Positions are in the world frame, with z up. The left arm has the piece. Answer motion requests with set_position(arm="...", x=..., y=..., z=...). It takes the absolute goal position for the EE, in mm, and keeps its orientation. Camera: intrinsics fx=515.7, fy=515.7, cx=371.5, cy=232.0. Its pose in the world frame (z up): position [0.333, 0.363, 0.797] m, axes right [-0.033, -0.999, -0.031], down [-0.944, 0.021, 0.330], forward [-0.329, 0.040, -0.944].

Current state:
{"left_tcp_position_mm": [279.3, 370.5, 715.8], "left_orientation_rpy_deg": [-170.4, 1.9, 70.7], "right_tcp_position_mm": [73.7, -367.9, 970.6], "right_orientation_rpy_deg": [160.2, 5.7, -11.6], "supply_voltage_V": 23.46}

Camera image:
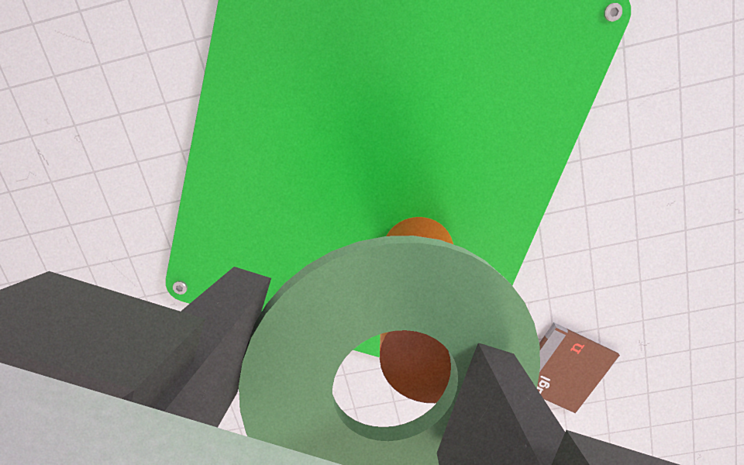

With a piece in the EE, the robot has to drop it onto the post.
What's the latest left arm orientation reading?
[-170.4, 1.9, 70.7]

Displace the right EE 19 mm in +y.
set_position(arm="right", x=73.7, y=-348.9, z=970.6)

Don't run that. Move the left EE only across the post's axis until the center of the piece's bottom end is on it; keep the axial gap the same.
set_position(arm="left", x=276.6, y=361.9, z=715.8)
